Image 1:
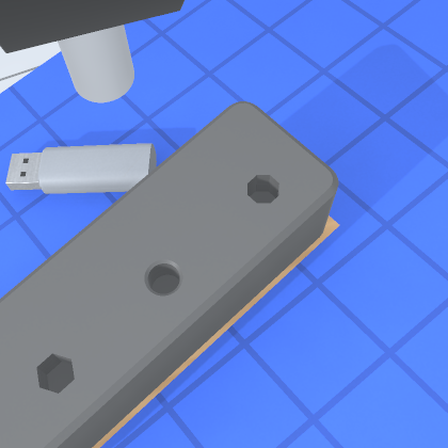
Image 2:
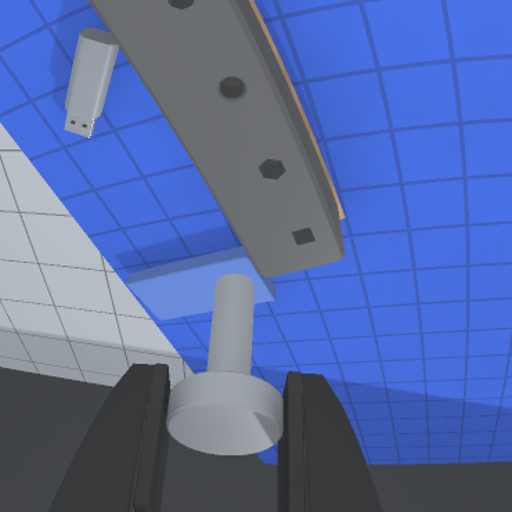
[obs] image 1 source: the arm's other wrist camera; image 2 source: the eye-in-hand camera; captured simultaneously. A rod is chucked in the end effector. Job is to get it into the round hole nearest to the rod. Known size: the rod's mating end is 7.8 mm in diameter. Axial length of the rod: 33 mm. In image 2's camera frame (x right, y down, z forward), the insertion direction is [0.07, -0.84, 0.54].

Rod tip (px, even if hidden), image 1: [105, 82]
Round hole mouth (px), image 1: [163, 277]
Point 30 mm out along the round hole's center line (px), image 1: [149, 230]
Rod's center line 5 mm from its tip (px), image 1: [97, 55]
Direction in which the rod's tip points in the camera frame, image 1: [0.09, 0.37, 0.93]
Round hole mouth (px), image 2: [231, 88]
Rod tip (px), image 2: [235, 283]
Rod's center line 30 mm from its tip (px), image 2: [225, 415]
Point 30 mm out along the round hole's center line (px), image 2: [227, 135]
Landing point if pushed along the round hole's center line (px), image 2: [243, 89]
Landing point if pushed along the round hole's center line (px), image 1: [168, 291]
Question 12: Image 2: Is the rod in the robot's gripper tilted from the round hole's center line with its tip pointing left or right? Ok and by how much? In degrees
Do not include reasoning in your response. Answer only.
Right, 1°
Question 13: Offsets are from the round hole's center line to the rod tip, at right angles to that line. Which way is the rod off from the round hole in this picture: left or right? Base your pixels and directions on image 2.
right
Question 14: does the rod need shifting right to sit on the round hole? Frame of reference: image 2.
no
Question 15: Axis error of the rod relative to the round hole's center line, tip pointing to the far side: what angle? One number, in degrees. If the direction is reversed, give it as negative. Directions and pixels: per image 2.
0
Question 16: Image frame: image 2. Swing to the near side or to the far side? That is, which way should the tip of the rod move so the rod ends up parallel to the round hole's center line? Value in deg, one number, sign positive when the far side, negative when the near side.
0
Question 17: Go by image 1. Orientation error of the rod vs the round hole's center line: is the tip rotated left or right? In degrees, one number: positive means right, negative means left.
0
